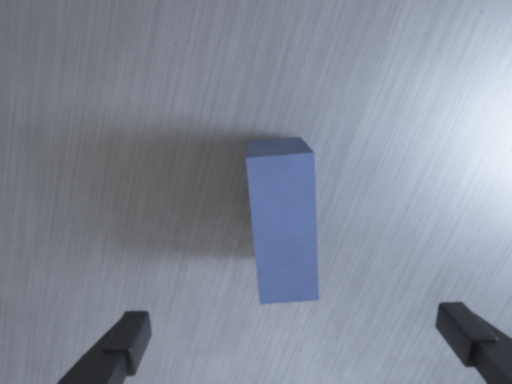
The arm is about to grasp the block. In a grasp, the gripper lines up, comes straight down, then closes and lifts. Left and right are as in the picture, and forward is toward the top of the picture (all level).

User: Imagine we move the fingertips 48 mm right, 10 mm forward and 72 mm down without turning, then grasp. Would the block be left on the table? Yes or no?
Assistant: Yes

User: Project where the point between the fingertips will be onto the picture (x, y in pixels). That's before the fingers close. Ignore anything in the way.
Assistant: (371, 210)

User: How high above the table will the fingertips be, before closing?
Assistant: 25 mm
